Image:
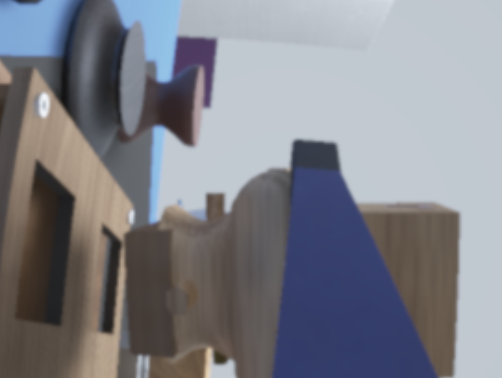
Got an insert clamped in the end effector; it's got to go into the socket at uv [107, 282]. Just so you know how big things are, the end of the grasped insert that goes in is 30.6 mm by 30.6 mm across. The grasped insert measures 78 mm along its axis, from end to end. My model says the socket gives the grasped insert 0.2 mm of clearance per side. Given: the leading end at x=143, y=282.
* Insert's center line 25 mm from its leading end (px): x=237, y=283
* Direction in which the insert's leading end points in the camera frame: [-1.00, 0.00, 0.07]
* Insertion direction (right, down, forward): [-1.00, -0.07, -0.05]
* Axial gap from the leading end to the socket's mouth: 15.3 mm
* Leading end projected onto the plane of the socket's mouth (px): x=87, y=277
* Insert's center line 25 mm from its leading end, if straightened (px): x=238, y=290

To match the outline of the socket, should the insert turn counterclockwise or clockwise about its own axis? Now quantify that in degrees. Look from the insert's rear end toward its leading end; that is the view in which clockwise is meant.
17.7° clockwise

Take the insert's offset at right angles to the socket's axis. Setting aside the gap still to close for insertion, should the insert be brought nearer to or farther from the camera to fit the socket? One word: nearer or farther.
farther

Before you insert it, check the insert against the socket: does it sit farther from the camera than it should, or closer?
Closer

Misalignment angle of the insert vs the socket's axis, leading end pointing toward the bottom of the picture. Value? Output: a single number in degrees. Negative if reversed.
+3.7

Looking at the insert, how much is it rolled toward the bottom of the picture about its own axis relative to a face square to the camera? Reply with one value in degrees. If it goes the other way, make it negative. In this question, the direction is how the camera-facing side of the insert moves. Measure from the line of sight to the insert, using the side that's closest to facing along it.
+11.1

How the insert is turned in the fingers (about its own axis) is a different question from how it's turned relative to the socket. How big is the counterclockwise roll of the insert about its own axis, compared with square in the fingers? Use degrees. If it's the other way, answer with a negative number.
-29.2

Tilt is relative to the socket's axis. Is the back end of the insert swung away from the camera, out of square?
No

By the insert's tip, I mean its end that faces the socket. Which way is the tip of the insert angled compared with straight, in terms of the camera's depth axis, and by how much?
Away from the camera, 7.6°
